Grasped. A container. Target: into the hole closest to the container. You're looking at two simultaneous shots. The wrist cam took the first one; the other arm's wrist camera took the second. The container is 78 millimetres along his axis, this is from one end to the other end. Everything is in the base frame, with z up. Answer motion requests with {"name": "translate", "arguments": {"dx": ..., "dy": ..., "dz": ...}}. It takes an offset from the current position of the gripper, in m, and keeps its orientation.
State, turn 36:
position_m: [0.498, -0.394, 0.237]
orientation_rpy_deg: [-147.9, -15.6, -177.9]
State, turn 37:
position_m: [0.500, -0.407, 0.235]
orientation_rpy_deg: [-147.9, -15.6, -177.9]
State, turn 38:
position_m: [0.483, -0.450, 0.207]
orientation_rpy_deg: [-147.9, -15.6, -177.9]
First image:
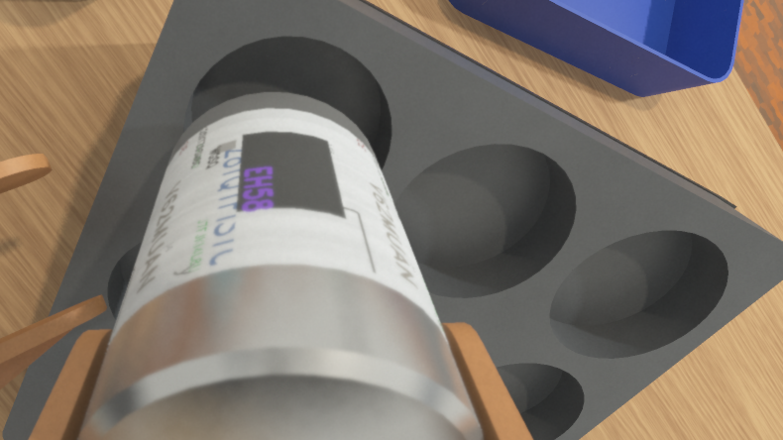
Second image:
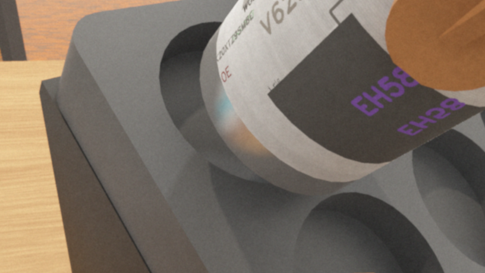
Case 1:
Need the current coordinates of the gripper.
[0.483, -0.450, 0.207]
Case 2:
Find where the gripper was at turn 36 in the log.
[0.498, -0.394, 0.237]
